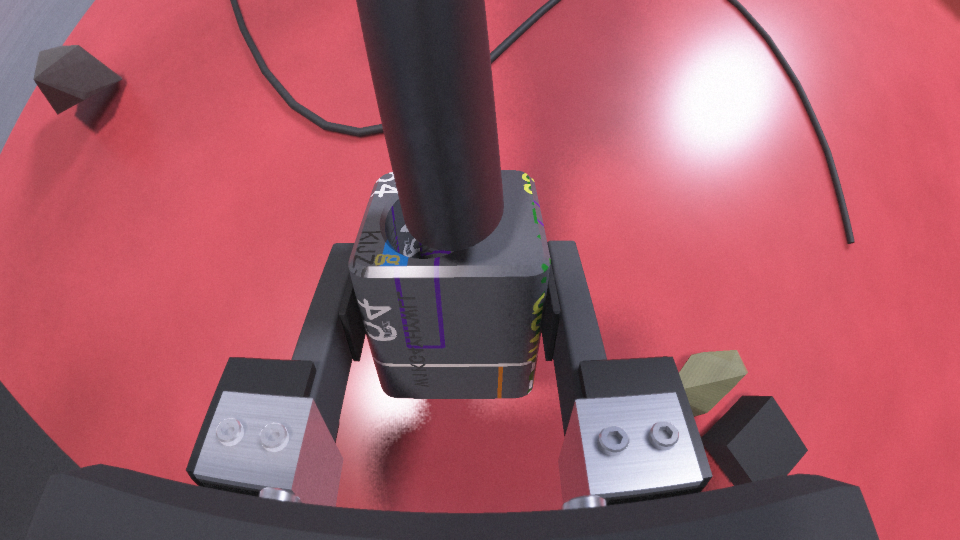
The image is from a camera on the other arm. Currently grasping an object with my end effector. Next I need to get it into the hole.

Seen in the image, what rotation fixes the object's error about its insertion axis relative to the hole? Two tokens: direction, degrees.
clockwise 5
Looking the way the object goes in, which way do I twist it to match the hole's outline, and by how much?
Clockwise, 5°
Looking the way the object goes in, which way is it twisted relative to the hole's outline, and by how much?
Counterclockwise, 5°
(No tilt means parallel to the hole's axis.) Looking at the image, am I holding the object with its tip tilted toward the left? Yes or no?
No
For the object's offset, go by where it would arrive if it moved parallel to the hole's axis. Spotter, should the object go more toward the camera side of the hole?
No
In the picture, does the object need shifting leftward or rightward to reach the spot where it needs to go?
It needs shifting leftward.
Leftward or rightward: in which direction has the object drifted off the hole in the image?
Rightward
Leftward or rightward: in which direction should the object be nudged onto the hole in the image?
Leftward
